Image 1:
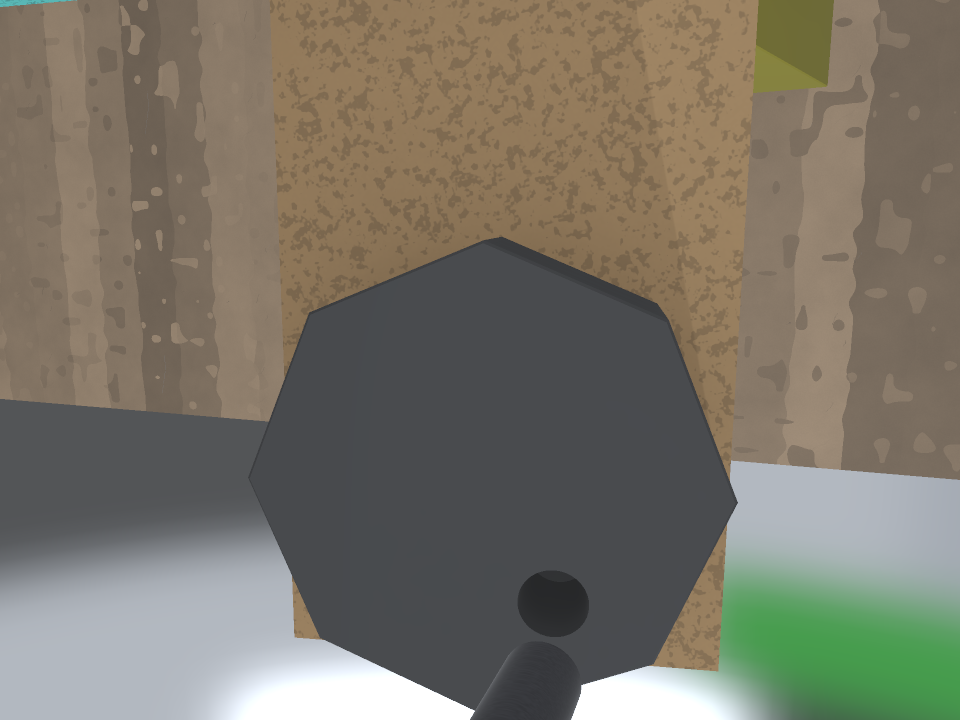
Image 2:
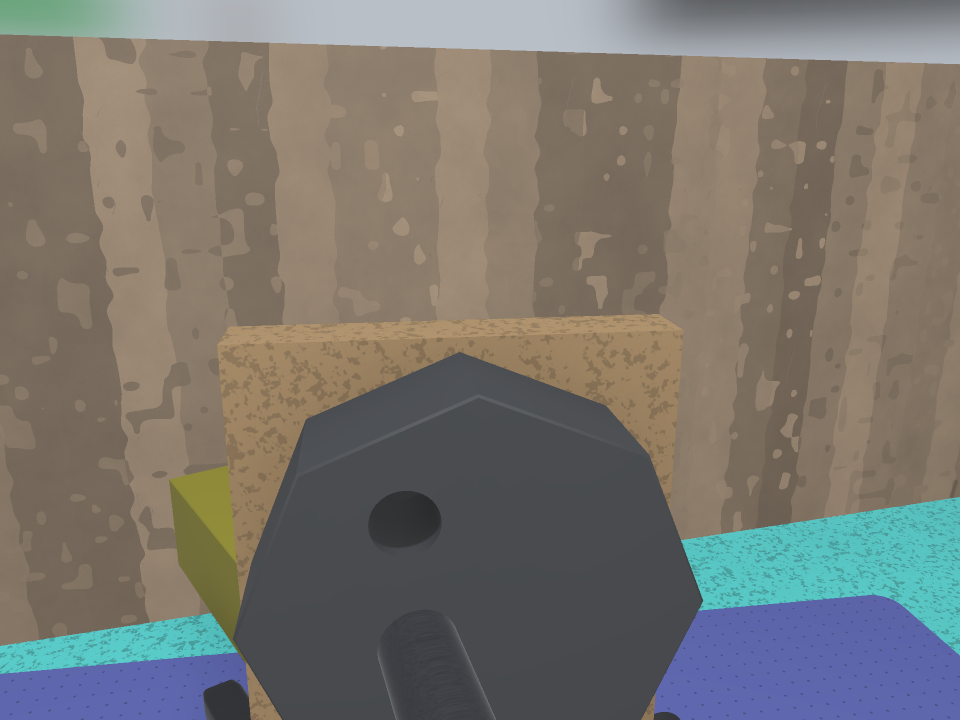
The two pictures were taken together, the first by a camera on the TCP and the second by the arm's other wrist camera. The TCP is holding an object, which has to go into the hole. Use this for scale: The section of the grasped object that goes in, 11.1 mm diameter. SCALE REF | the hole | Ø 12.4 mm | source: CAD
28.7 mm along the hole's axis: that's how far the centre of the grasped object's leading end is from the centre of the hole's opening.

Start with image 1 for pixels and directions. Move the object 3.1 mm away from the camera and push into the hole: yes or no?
No. Swing the object's rear end 10° right and 3° away from the camera, pivoting on its leading end. Then make that move, and slide it straight in.
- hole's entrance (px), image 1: (553, 603)
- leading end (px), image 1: (541, 680)
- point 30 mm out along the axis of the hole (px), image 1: (541, 706)
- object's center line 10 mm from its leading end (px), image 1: (523, 718)
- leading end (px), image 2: (417, 644)
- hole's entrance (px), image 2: (405, 524)
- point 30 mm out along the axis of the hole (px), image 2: (417, 630)
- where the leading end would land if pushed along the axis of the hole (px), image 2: (405, 540)
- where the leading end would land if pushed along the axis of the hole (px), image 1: (552, 587)
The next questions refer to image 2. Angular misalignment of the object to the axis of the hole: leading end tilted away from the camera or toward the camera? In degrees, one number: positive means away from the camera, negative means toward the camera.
-4
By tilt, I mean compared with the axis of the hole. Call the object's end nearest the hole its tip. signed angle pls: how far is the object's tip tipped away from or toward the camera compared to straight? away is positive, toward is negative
-4°
